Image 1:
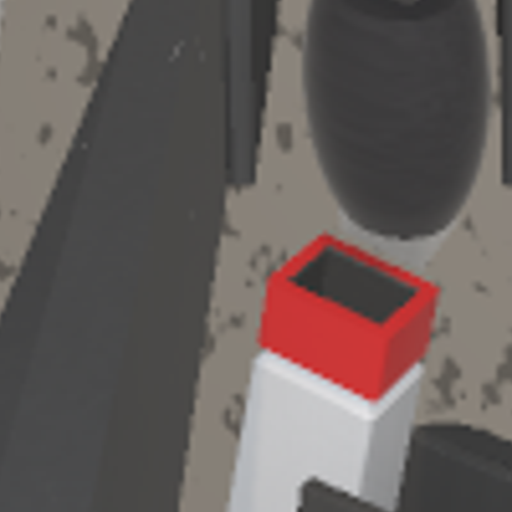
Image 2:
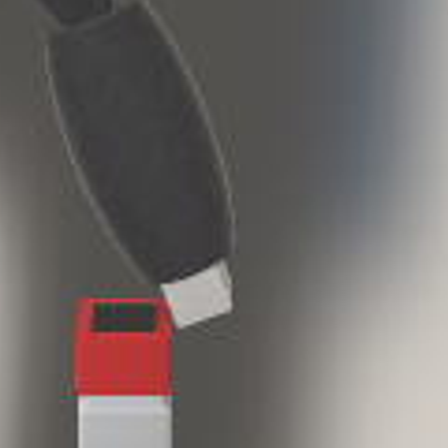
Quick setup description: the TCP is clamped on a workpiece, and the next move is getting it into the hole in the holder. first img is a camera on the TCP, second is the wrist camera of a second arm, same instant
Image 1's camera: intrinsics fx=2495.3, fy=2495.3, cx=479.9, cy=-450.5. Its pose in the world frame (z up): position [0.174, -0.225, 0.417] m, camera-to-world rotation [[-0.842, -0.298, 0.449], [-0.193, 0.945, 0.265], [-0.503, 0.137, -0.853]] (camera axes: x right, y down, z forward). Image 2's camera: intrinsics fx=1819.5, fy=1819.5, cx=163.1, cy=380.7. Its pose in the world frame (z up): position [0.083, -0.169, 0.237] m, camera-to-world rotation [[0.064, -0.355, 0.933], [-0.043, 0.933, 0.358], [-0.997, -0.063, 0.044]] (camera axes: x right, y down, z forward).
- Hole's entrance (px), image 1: (354, 284)
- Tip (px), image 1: (398, 228)
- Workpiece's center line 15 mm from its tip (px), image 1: (396, 114)
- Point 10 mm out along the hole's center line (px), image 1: (373, 184)
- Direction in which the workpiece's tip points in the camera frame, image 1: [-0.01, 0.80, 0.59]
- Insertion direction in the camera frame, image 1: [-0.18, 0.94, 0.31]
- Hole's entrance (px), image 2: (125, 317)
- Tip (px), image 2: (205, 305)
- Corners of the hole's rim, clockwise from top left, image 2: (96, 304), (155, 303), (155, 332), (93, 332)
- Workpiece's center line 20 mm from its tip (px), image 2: (136, 127)
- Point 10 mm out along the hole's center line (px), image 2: (124, 224)
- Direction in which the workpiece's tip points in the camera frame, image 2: [0.35, 0.87, 0.34]
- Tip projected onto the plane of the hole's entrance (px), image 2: (205, 316)
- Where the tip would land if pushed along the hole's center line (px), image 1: (396, 239)
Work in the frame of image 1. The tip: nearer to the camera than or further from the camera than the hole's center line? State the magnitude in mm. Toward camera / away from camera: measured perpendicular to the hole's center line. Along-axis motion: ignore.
7.8 mm further
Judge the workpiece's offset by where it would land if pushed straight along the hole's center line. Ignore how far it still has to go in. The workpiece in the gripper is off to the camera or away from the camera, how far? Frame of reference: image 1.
Away from the camera, 7.8 mm.
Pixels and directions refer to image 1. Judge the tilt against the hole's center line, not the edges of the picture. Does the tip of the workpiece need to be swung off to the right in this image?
No.
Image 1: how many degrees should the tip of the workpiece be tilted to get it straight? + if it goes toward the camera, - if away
+19°
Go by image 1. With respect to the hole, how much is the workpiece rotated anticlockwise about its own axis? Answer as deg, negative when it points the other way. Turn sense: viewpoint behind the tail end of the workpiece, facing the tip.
-1
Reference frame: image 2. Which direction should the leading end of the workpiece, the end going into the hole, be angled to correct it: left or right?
left
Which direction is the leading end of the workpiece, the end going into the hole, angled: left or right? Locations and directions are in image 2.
right
